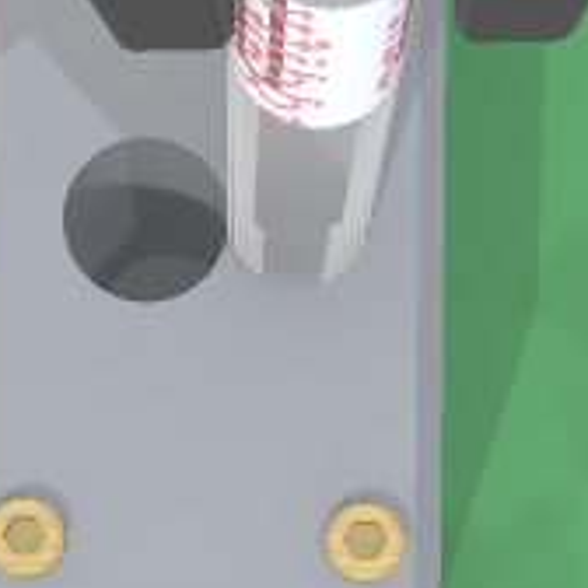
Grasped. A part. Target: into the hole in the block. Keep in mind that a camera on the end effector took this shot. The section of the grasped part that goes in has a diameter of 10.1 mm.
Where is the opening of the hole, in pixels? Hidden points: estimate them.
(145,219)
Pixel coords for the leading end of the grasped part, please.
(296,221)
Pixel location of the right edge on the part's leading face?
(360,214)
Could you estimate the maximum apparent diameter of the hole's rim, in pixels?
166 px
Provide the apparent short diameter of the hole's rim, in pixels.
164 px
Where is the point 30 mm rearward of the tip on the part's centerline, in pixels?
(314,62)
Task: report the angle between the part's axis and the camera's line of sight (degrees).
17 degrees
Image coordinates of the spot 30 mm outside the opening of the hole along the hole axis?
(112,70)
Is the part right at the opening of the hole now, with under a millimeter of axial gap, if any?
yes
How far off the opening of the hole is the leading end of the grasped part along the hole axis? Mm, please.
0.3 mm
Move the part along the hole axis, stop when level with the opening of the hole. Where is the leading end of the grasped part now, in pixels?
(296,222)
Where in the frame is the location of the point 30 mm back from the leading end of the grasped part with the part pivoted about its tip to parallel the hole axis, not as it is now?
(296,71)
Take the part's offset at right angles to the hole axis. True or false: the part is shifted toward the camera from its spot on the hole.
True
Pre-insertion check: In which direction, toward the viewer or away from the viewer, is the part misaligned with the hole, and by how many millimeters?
Toward the viewer, 1.4 mm
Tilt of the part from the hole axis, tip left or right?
left
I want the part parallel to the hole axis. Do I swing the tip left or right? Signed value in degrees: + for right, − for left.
+2
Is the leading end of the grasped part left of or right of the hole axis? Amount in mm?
right, 10.7 mm
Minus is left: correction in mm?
-10.7 mm
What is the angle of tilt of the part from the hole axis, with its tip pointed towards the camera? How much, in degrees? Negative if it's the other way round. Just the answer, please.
+1
